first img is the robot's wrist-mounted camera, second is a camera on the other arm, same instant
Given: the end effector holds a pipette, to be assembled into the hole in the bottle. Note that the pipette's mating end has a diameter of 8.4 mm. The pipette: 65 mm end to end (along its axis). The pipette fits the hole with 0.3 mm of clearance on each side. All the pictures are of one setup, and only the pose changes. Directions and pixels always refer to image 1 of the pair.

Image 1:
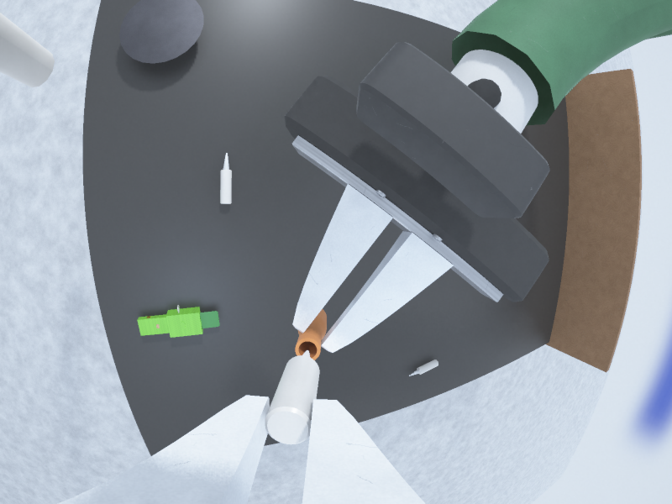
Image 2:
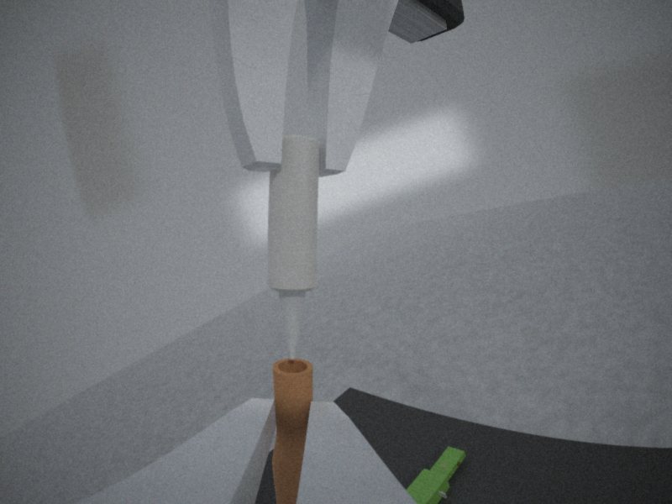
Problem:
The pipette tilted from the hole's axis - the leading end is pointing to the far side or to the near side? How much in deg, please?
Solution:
near side, 3°
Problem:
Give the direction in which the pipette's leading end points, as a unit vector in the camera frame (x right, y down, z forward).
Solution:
[0.01, -0.06, 1.00]

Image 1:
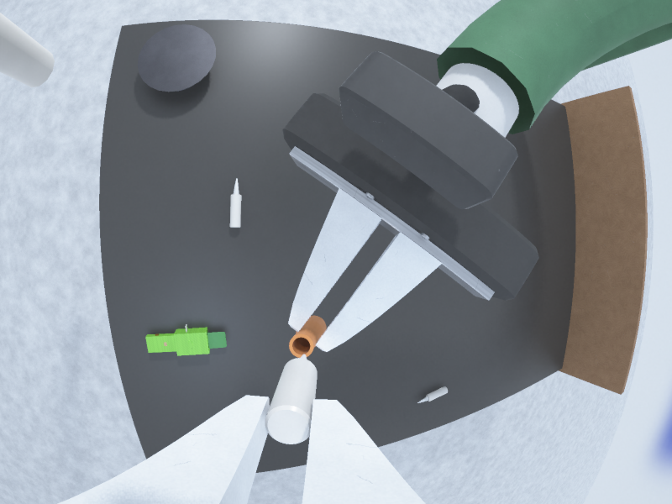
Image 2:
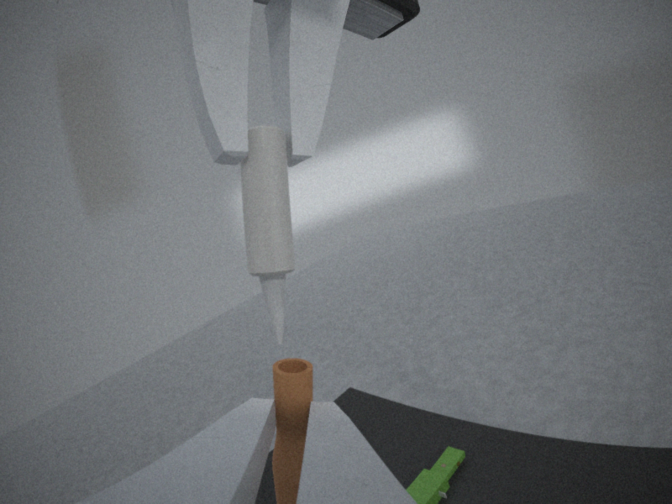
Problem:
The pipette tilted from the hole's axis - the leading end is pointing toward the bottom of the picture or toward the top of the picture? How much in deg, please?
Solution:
up, 7°
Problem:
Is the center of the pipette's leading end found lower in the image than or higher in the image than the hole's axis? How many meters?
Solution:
lower, 0.0035 m
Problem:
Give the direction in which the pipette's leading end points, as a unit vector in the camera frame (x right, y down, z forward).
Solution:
[-0.02, -0.02, 1.00]

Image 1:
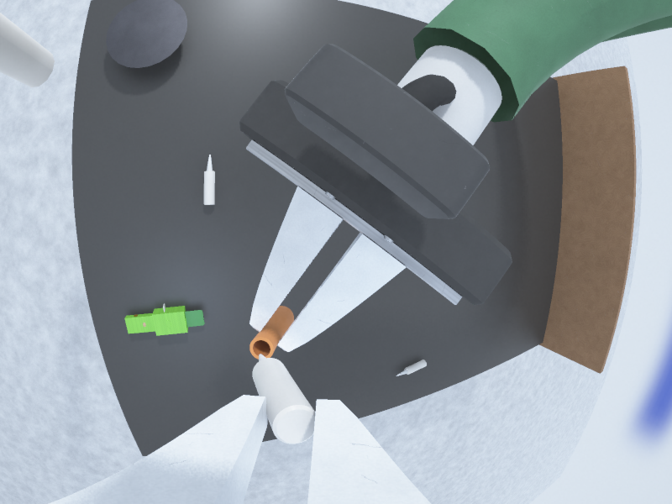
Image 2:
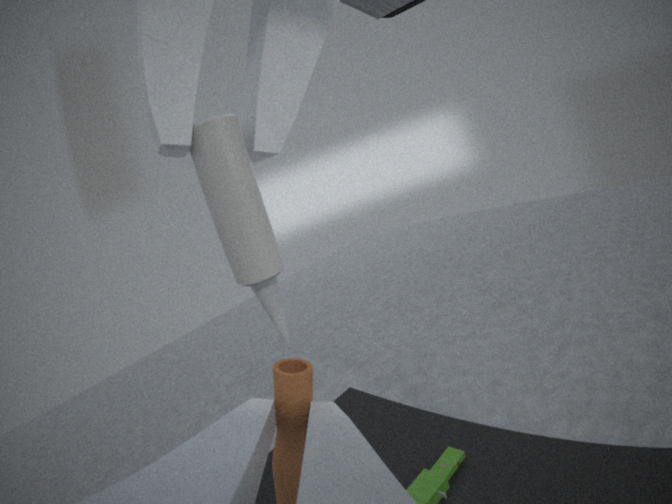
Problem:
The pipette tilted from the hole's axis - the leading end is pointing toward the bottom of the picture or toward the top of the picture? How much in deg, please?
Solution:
up, 1°
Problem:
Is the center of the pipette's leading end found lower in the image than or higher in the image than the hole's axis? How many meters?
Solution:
lower, 0.0006 m
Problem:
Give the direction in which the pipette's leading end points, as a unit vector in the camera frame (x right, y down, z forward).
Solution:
[-0.38, -0.03, 0.93]
